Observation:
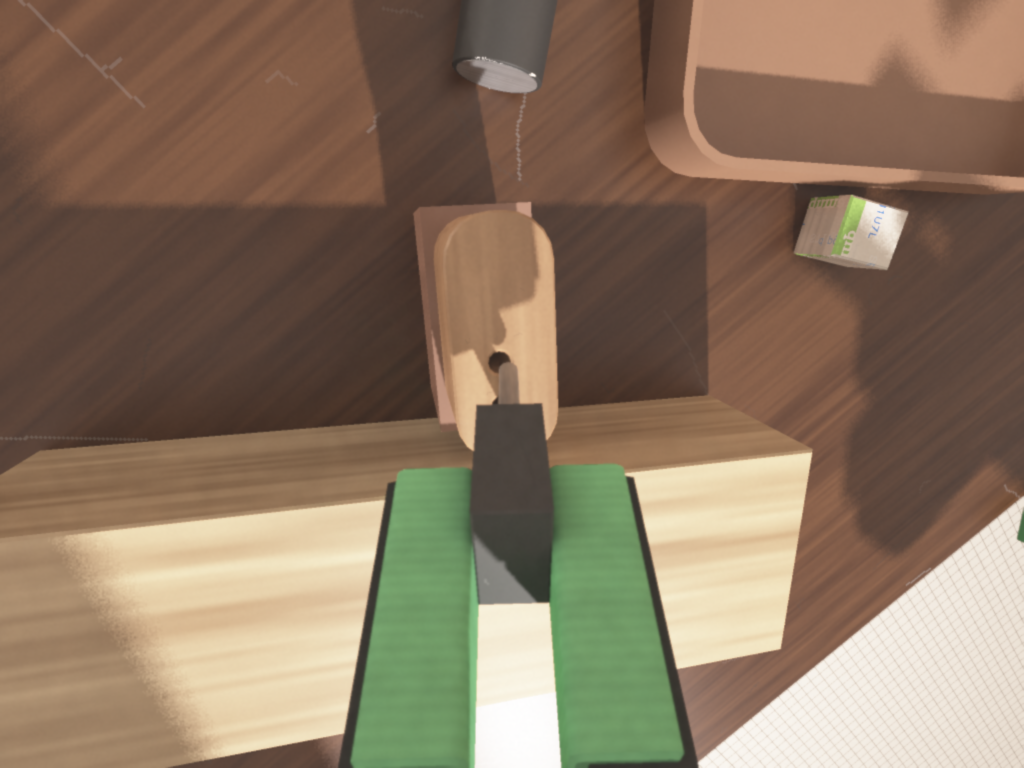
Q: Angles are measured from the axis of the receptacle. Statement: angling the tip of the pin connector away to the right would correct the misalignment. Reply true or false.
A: false
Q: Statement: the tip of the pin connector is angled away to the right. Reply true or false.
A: true
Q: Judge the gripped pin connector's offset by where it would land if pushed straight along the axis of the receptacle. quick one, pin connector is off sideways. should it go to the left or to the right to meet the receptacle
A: to the left
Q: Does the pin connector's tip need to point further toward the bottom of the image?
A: Yes
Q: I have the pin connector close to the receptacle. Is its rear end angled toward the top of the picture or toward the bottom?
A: Bottom
